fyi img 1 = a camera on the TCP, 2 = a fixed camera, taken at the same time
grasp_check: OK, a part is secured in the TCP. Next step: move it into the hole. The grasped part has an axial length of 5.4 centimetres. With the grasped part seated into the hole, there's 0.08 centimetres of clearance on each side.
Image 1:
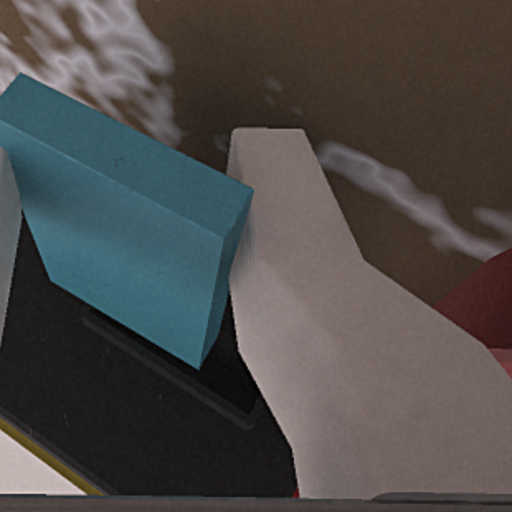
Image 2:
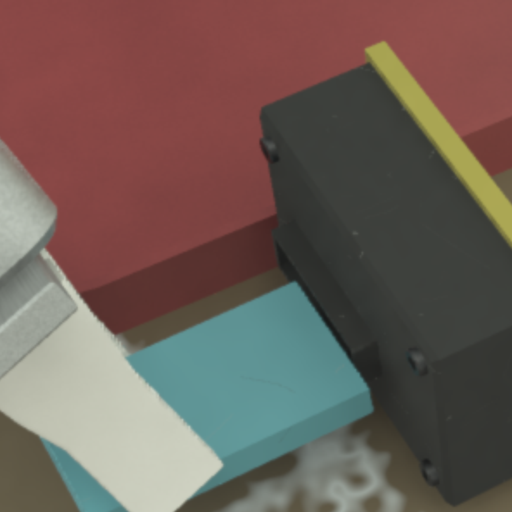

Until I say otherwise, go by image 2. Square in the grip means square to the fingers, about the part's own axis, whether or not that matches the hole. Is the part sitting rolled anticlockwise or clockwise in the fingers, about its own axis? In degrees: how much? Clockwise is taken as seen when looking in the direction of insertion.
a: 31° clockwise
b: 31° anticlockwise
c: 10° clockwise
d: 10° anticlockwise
a
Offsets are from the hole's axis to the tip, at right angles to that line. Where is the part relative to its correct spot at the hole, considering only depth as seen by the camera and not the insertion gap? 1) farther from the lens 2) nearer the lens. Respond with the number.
2
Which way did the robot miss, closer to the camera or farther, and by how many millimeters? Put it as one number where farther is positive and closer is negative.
-5.6 mm
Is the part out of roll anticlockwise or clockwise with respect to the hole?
anticlockwise
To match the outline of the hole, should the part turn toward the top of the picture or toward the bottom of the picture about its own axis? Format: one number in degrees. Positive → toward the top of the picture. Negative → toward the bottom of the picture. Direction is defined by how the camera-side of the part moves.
-2
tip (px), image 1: (132, 307)
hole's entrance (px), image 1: (178, 340)
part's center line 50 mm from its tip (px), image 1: (115, 166)
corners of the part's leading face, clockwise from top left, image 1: (71, 250), (217, 335), (198, 370), (50, 281)
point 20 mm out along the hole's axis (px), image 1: (181, 302)
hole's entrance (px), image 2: (314, 307)
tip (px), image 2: (334, 345)
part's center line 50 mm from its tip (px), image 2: (80, 462)
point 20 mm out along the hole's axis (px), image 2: (216, 351)
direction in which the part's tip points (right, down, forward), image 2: [0.86, -0.40, 0.31]
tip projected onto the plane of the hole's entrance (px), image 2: (338, 343)
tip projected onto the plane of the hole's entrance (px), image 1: (132, 309)
